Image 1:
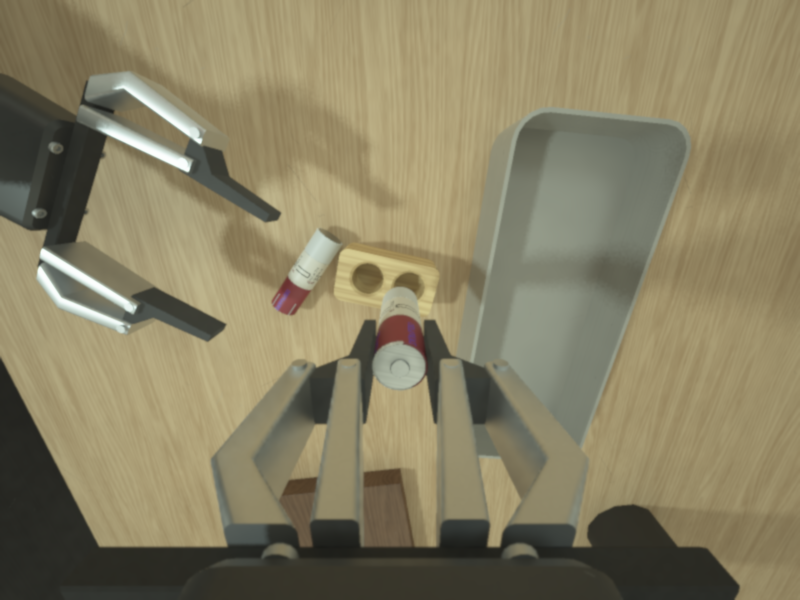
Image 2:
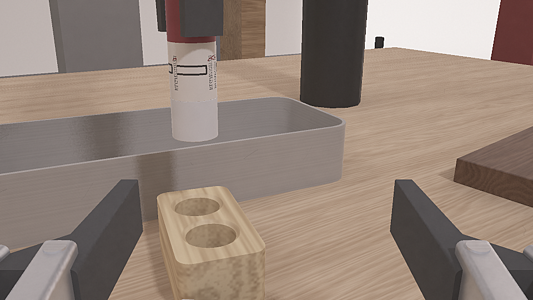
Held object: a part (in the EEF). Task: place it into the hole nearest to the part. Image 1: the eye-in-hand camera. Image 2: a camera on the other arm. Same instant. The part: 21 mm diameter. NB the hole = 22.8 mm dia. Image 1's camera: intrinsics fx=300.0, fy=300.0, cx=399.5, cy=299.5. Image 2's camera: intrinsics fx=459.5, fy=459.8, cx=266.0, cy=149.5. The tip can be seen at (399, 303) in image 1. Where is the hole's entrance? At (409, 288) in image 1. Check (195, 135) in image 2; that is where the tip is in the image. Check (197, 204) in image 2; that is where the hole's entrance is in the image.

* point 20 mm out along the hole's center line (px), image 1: (410, 297)
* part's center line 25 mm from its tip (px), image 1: (399, 320)
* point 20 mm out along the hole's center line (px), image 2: (195, 167)
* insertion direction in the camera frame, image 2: [-0.01, 0.94, 0.33]
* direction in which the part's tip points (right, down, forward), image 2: [-0.01, 0.94, 0.33]
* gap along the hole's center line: 38.5 mm
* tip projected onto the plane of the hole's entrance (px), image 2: (198, 210)
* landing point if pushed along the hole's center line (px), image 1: (399, 285)
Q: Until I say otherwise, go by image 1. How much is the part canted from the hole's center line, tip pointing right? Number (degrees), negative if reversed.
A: 0
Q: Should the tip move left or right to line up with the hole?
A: right
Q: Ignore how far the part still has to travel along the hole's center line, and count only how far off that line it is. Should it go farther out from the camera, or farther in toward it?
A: Farther out from the camera, 2.7 mm.
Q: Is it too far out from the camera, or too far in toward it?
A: Too far in toward the camera, 2.7 mm.
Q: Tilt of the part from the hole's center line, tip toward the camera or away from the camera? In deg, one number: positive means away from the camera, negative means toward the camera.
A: 0
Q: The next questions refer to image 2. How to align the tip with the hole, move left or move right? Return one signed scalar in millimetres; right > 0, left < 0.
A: -0.5
